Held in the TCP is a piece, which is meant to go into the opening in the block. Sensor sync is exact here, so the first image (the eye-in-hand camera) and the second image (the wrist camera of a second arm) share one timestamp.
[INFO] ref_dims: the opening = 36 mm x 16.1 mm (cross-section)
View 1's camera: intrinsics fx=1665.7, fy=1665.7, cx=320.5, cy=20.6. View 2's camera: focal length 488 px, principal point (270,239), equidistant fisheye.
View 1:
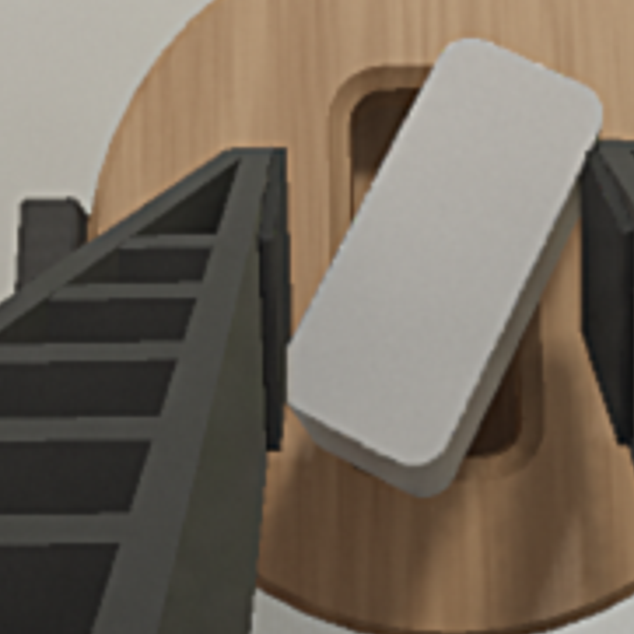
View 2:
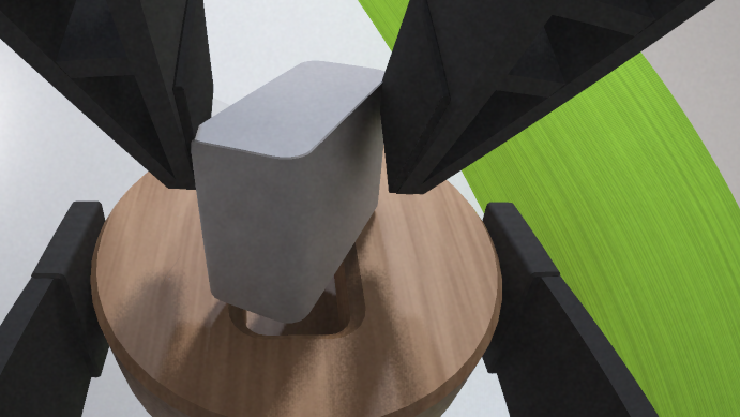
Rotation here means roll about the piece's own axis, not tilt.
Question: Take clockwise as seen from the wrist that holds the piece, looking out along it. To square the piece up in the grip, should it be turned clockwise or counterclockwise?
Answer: Counterclockwise
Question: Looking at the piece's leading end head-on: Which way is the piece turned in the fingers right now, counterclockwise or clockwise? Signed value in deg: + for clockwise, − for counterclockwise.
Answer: -28
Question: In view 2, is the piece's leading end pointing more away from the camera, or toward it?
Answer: Away
